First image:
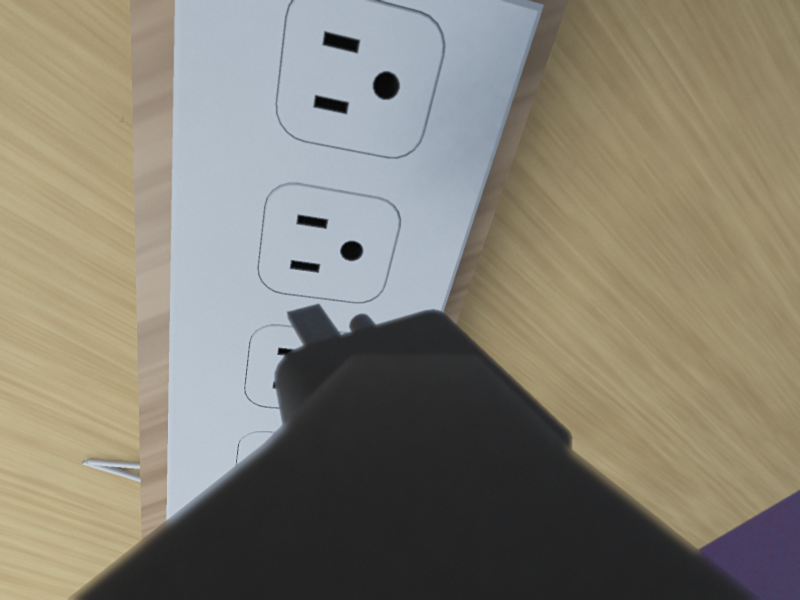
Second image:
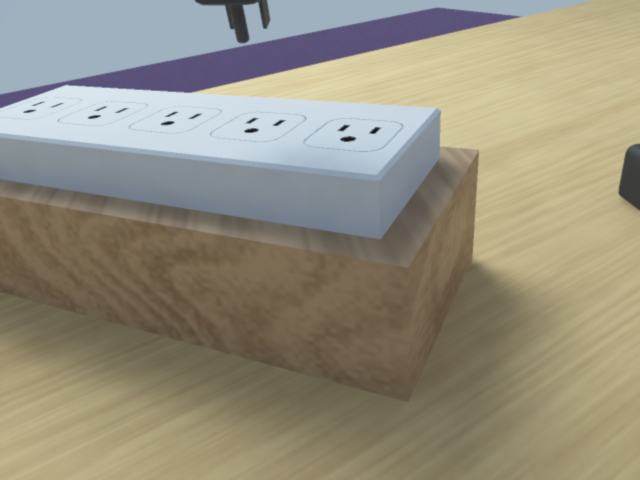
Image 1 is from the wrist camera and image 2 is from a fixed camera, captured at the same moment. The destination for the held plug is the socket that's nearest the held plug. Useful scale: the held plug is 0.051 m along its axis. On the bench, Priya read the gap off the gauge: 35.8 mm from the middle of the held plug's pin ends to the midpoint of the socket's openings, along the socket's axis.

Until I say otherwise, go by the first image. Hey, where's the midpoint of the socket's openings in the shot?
(328, 247)
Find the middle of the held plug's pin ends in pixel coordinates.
(331, 330)
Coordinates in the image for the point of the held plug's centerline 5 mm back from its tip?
(340, 343)
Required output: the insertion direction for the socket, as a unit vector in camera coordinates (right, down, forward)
[-0.13, -0.54, 0.83]
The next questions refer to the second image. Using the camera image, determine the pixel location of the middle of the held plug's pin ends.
(247, 32)
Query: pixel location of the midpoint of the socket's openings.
(259, 125)
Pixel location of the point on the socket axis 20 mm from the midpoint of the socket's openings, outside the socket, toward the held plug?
(252, 75)
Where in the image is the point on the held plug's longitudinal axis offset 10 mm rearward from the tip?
(242, 6)
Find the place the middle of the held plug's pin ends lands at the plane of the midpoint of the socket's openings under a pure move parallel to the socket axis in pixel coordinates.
(259, 125)
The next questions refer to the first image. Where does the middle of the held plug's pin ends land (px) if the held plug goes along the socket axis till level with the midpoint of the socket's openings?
(328, 247)
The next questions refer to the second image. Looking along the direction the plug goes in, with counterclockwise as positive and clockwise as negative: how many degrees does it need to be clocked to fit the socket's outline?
-14°
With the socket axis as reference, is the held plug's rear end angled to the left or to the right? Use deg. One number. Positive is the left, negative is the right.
4
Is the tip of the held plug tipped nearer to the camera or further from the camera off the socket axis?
further
